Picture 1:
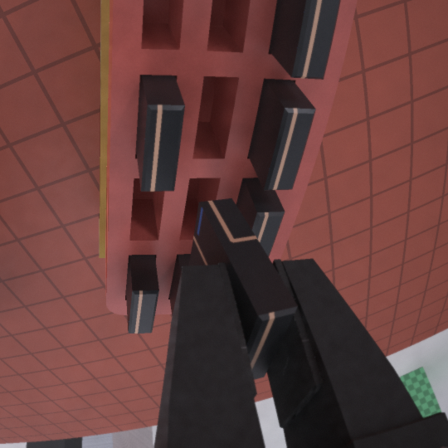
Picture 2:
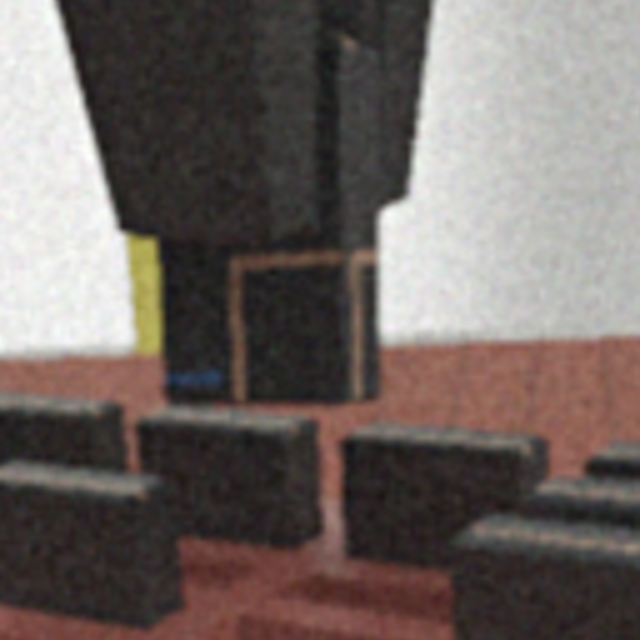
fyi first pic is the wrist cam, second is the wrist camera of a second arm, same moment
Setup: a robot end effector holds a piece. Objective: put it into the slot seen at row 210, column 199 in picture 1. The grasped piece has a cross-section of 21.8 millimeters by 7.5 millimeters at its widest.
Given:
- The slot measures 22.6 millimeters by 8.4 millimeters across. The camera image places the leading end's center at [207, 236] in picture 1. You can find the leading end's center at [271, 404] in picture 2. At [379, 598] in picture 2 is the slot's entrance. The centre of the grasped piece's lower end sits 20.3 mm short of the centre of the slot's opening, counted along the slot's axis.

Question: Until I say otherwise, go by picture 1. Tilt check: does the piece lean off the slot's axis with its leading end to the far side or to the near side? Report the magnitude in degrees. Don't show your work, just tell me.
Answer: far side, 1°
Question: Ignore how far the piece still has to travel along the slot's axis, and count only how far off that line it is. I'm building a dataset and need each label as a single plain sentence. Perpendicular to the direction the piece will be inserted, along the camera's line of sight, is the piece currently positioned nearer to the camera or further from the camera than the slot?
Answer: It is positioned nearer to the camera.
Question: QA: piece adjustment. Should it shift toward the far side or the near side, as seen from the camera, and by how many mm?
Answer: Far side, 10.7 mm
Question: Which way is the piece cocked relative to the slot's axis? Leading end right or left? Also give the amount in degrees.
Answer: left, 9°
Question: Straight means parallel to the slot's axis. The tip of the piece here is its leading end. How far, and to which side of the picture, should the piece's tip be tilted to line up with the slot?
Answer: 9° to the right
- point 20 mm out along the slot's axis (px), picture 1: [212, 265]
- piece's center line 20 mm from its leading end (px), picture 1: [239, 302]
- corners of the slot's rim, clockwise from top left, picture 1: [189, 178], [220, 178], [207, 239], [179, 239]
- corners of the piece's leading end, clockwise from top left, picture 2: [173, 406], [207, 402], [373, 402], [342, 406]
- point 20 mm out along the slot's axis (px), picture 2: [374, 407]
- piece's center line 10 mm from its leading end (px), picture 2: [268, 300]
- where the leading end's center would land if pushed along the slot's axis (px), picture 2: [282, 594]
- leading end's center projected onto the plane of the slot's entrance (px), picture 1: [193, 181]
